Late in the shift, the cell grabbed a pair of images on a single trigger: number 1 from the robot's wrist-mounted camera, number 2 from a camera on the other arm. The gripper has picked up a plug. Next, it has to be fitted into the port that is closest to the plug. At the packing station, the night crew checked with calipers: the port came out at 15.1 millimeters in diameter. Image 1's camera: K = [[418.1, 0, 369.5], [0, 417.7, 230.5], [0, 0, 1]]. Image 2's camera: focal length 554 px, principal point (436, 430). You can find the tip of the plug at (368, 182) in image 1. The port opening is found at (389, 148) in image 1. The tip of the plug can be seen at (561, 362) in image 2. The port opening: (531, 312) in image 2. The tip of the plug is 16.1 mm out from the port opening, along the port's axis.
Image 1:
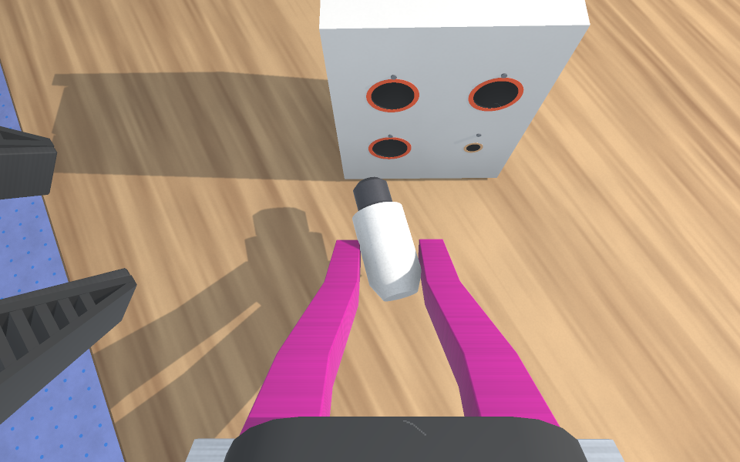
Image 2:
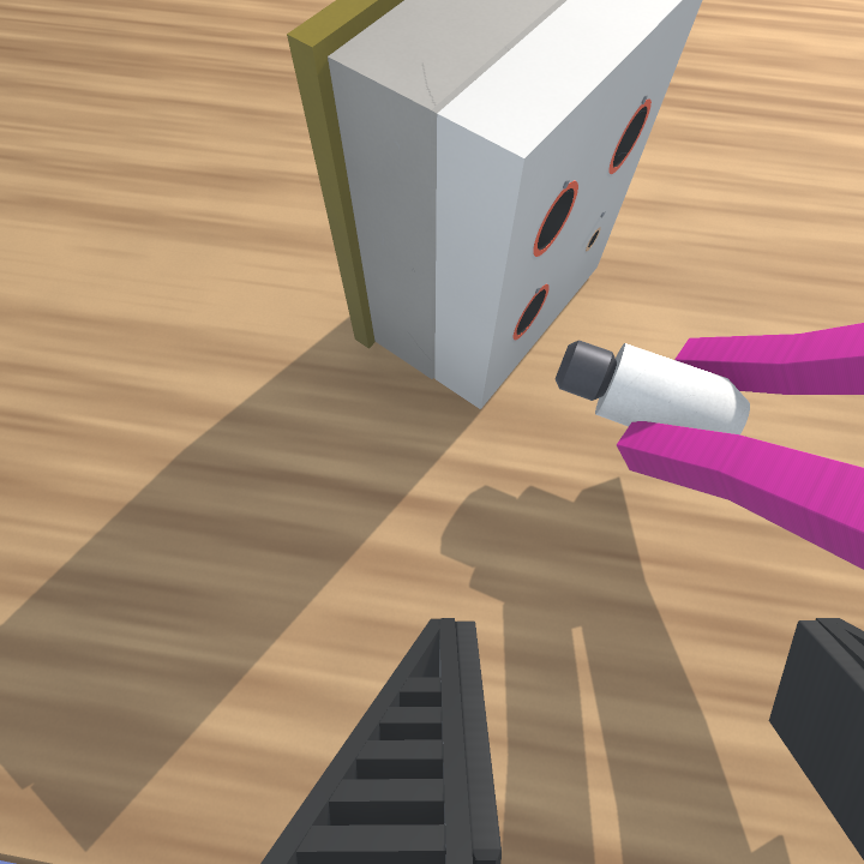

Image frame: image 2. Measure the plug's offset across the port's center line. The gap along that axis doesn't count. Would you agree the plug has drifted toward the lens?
Yes

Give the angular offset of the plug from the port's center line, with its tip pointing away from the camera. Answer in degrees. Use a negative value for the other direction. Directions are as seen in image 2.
-8

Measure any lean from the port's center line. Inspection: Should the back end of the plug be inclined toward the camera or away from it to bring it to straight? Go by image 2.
The back end should be inclined 8° toward the camera.

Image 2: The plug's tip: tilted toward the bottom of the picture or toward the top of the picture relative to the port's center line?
down
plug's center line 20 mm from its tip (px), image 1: (381, 226)
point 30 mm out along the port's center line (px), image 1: (391, 213)
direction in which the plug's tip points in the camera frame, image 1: [-0.25, -0.92, 0.32]
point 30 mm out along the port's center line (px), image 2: (620, 366)
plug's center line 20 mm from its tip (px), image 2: (630, 386)
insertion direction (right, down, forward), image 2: [-0.79, -0.55, 0.25]
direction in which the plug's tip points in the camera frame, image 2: [-0.92, -0.36, 0.16]
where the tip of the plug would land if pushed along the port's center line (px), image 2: (513, 332)
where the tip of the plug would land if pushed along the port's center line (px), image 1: (368, 148)
